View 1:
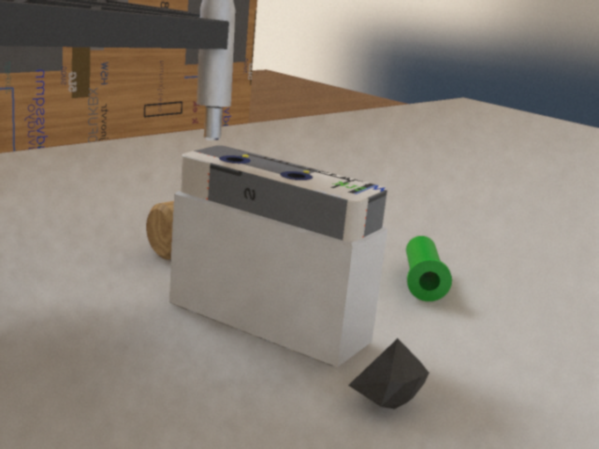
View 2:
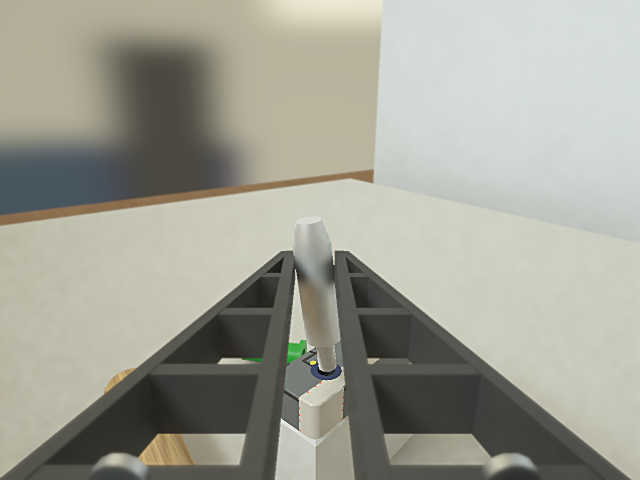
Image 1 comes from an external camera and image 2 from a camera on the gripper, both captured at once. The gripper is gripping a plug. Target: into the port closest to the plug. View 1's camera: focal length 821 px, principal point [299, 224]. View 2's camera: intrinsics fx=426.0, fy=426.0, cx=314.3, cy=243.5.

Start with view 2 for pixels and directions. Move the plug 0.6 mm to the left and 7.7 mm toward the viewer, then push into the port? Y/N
No. That move goes the wrong way. Tilt the plug's top 7.3 degrees to the right, pivoting on its tip. Shift the plug 0.6 mm to the left and 7.7 mm away from the viewer. Then slide it straight in.

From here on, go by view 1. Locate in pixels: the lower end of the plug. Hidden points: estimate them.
[212, 139]

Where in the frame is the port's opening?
[234, 159]

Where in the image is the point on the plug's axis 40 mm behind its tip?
[217, 10]

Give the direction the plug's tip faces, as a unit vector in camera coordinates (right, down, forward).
[-0.06, 0.98, 0.21]

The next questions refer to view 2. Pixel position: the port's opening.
[326, 370]

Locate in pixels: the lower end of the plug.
[328, 368]

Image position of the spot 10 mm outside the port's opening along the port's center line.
[326, 343]

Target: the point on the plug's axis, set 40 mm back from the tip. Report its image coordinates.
[312, 246]

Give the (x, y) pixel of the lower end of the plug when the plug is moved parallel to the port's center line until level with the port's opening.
[327, 385]

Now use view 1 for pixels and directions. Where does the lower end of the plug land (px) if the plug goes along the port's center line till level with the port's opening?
[211, 158]

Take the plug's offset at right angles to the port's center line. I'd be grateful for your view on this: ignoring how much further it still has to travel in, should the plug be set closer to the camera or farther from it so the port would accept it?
farther
